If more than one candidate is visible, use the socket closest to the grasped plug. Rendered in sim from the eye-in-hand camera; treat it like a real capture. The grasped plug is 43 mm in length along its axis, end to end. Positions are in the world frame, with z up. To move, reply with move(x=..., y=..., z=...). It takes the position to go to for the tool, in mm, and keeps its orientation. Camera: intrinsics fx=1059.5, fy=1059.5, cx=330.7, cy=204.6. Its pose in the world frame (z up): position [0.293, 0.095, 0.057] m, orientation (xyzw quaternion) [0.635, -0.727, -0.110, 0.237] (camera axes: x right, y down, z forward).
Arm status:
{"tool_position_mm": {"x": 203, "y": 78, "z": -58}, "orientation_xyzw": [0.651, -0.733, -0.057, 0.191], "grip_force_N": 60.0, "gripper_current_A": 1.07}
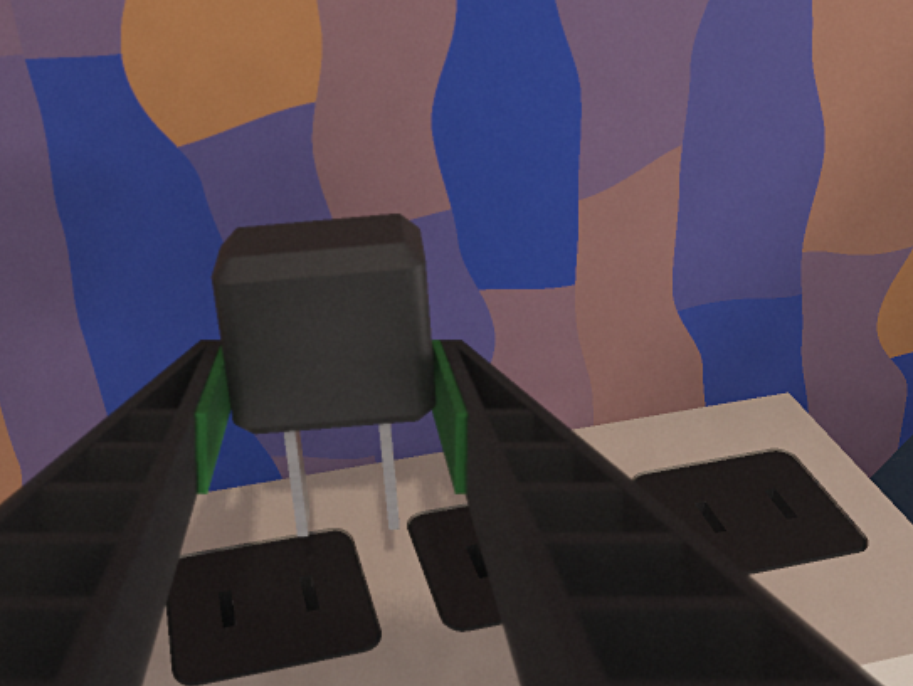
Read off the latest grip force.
60.0 N
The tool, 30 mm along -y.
move(x=203, y=48, z=-58)
